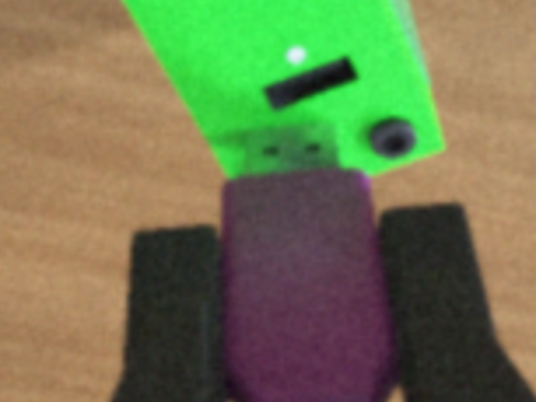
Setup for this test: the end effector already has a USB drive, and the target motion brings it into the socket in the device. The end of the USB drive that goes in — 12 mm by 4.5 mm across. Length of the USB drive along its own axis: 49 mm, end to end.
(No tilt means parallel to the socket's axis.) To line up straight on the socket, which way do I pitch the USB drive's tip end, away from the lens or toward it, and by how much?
Toward the lens, 5°
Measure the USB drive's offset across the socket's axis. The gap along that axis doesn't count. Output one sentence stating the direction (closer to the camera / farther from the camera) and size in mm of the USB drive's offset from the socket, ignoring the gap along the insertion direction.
The USB drive is 8.2 mm farther from the camera.
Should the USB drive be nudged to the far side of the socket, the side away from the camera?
No
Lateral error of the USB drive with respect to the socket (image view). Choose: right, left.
Left
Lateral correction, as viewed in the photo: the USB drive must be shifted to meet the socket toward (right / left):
Right
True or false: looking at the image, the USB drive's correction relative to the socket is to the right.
True
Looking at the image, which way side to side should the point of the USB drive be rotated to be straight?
Left
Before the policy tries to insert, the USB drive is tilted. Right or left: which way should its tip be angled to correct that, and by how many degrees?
Left, 2 degrees
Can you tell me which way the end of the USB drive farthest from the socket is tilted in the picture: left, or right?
Left
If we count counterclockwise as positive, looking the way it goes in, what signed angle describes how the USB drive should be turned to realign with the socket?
18°
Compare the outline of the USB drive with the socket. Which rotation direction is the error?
Clockwise
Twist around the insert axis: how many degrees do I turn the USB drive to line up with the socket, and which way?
18°, counterclockwise
